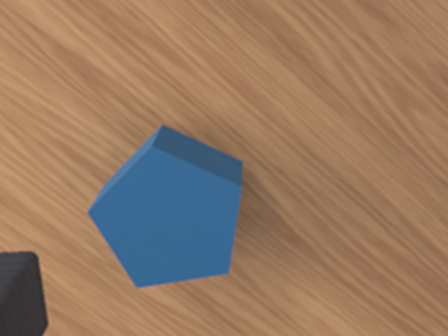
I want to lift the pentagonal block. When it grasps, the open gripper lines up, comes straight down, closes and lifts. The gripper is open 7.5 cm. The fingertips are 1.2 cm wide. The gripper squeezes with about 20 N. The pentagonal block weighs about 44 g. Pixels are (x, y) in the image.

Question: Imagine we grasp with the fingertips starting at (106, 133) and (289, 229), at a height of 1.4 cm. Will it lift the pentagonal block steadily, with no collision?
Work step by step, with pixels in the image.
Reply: Way in: clear.
The fingers overlap it by 1.1 cm from their tips.
Width at the pads: 4.3 cm
Once gripped, the pads press on it about 20° from head-on.
Weight: about 44 g
Center of mass: (173, 207), 1.4 cm horizontally from the middle of where it's gripped
The pads can hold that.
Answer: Yes
